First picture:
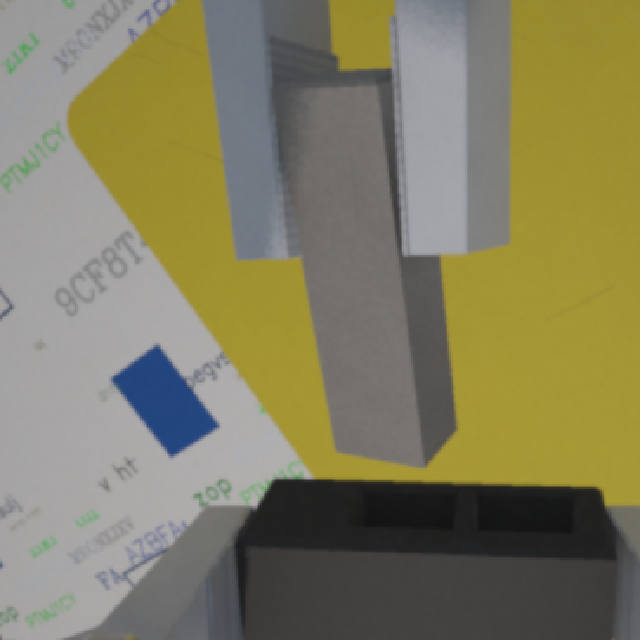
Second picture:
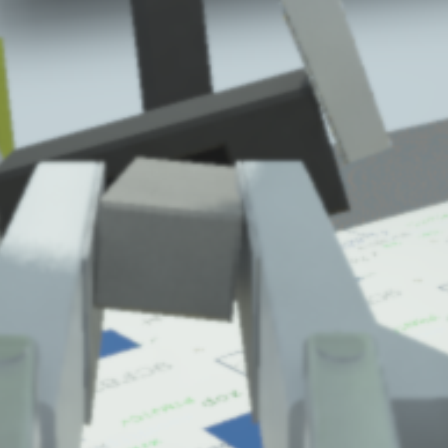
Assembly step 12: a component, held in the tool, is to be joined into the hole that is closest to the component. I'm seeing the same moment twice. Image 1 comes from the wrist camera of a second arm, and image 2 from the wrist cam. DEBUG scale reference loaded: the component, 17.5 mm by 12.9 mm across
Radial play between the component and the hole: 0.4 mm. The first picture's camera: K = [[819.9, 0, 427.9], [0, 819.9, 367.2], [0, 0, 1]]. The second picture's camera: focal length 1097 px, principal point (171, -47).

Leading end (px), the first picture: (397, 443)
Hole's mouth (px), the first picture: (405, 506)
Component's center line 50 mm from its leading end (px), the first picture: (357, 156)
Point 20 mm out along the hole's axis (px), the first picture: (403, 405)
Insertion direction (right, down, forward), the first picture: [0.01, 0.94, 0.33]
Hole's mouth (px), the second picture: (188, 193)
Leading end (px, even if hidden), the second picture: (183, 199)
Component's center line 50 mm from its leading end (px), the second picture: (169, 246)
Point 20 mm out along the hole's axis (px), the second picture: (179, 224)
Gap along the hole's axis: 13.8 mm
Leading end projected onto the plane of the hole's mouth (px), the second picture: (188, 180)
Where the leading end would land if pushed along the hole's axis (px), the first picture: (399, 513)
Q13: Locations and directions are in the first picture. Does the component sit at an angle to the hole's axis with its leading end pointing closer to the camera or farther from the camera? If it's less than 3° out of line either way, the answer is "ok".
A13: Farther
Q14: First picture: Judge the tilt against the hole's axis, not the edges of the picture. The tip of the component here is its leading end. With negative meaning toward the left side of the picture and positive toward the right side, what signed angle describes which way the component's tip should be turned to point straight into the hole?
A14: -5°
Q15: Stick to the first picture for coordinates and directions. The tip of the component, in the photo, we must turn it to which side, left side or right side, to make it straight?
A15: left
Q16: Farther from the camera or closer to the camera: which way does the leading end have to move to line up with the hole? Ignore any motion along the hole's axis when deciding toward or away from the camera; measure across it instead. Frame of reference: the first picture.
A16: Farther
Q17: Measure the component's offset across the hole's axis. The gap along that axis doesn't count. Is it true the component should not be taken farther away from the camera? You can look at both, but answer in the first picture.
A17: No
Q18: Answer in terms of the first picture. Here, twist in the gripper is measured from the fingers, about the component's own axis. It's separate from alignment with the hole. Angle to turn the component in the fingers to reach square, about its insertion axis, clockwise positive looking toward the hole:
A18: -6°
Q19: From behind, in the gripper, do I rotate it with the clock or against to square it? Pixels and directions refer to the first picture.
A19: against
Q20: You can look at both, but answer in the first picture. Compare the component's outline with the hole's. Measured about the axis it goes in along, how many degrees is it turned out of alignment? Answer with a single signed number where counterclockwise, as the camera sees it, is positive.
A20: -22 degrees
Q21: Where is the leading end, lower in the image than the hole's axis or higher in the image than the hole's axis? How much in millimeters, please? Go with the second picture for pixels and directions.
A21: Higher, 2.6 mm
